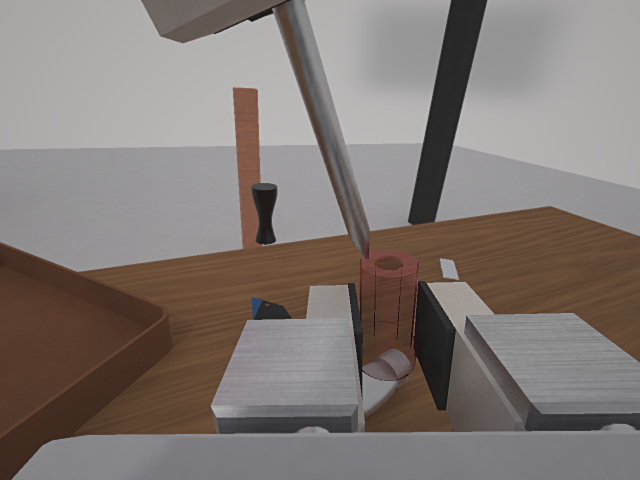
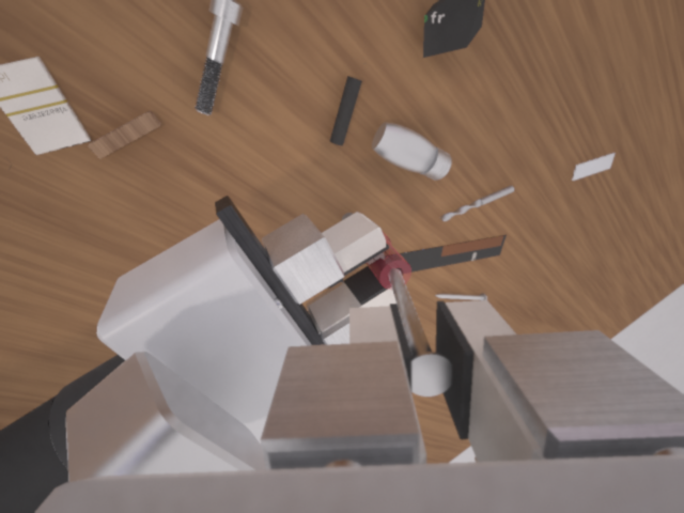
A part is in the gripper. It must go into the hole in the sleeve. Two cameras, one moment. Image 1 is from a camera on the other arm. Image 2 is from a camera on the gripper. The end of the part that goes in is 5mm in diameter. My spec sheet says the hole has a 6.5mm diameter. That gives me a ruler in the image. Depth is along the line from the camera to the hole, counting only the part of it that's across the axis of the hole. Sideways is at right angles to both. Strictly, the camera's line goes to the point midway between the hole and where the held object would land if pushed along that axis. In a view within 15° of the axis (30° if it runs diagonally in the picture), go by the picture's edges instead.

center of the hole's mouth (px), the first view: [388, 262]
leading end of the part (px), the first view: [367, 258]
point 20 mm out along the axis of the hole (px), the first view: [392, 182]
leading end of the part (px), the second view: [392, 267]
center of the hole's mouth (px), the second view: [395, 275]
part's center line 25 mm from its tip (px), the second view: [401, 293]
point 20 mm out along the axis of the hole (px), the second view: [417, 302]
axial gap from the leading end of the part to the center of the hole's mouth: 1.4 mm
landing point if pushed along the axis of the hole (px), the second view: [391, 266]
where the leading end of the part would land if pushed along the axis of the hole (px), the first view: [367, 263]

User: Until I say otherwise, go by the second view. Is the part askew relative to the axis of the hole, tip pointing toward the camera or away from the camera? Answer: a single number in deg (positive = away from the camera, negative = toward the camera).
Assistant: +17.4

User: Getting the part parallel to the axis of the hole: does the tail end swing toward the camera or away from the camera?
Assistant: away

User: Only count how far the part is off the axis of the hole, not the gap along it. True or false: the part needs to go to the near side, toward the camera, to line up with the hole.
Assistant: False

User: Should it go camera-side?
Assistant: No.
